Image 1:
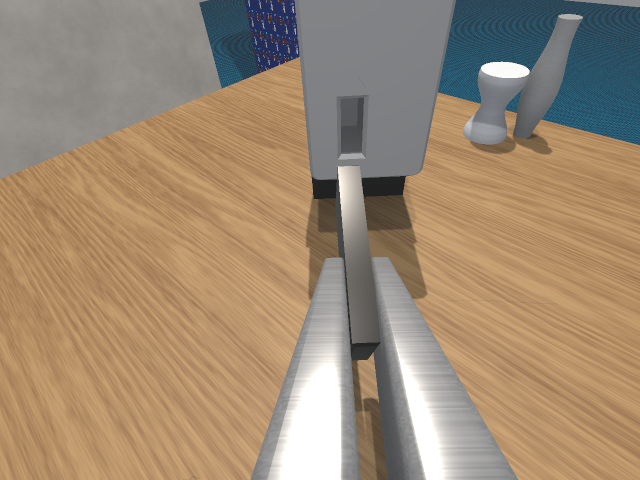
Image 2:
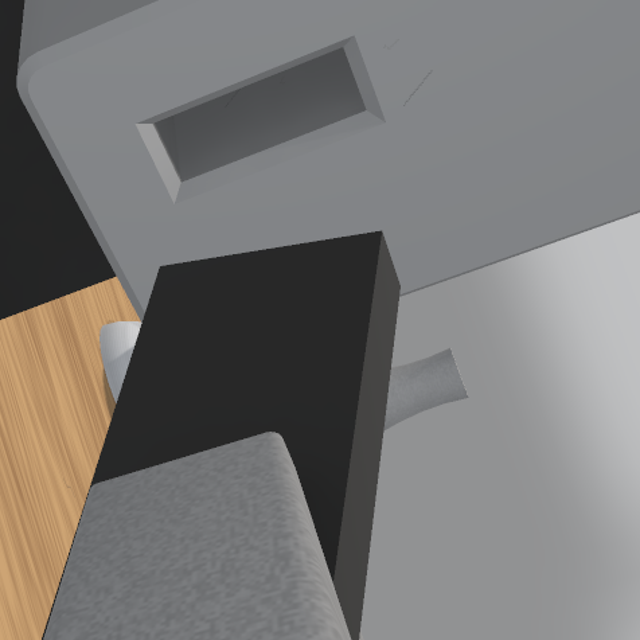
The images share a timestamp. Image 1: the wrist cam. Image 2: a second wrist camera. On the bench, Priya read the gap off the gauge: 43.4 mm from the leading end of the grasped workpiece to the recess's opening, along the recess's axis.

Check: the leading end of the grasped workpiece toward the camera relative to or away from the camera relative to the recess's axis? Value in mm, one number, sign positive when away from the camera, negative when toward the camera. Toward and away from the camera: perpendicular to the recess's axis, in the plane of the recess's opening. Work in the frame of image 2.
-5
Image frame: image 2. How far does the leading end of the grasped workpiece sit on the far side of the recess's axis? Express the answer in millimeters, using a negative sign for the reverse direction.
-5
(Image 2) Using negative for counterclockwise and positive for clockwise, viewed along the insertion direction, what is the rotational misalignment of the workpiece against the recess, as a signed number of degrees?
+2°
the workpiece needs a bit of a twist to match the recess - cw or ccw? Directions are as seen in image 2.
ccw
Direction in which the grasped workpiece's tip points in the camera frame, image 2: [0.23, -0.67, 0.70]
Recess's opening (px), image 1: (352, 129)
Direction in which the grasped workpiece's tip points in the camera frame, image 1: [-0.04, -0.89, 0.46]
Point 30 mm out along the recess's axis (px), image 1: (357, 165)
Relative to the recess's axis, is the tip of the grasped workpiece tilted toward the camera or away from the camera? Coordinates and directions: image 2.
Toward
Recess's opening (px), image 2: (260, 123)
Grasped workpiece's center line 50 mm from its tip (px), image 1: (358, 312)
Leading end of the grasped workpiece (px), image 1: (346, 186)
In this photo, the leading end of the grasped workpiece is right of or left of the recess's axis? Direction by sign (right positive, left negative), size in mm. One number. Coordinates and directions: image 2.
-2
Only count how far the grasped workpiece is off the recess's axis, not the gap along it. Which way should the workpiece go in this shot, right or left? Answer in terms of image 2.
It should go right.
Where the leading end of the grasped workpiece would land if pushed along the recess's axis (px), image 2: (242, 93)
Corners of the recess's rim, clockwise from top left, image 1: (340, 100), (364, 99), (362, 155), (341, 156)
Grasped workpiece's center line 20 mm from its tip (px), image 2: (250, 400)
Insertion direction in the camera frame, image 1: [-0.01, -0.73, 0.68]
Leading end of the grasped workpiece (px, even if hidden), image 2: (278, 271)
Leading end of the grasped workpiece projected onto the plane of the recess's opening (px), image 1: (340, 131)
